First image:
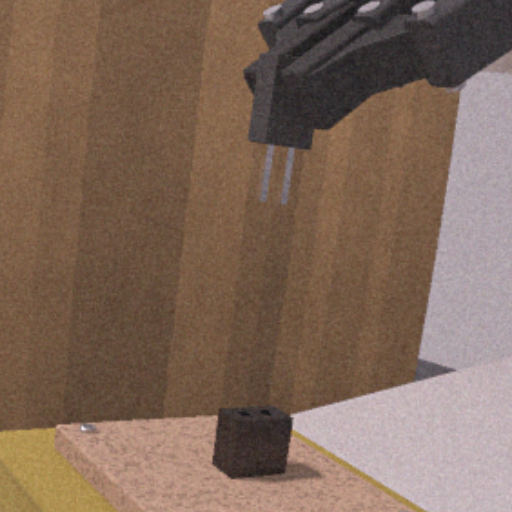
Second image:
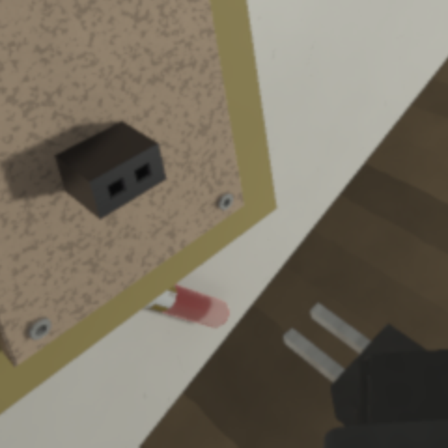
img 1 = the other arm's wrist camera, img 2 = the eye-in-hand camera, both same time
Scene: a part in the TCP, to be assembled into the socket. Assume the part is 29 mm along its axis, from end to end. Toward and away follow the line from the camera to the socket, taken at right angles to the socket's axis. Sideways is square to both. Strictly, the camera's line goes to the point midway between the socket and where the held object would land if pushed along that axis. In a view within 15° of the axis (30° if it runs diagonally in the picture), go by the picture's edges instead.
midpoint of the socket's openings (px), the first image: (256, 413)
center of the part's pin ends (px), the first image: (271, 202)
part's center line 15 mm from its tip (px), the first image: (282, 127)
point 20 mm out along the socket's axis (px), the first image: (269, 317)
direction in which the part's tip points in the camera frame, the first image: [-0.13, 0.94, 0.32]
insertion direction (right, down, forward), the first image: [-0.11, 0.94, 0.33]
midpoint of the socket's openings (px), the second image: (130, 180)
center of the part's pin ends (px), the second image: (302, 322)
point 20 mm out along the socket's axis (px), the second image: (199, 229)
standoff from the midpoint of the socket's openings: 42.4 mm
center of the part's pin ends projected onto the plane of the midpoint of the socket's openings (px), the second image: (136, 201)
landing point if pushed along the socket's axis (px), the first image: (243, 405)
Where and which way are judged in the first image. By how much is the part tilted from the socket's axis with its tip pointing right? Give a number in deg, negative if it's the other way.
-1
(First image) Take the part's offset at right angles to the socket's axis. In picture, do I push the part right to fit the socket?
Yes
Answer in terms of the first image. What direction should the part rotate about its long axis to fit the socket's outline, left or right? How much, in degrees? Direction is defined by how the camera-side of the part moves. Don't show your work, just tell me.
left, 3°
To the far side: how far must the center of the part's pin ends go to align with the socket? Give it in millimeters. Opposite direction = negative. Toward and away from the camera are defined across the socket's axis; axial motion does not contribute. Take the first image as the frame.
-3.8
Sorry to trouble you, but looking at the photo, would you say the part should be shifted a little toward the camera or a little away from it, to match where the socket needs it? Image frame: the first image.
toward
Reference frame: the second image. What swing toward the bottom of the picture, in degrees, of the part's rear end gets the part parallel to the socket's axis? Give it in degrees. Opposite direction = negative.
-1
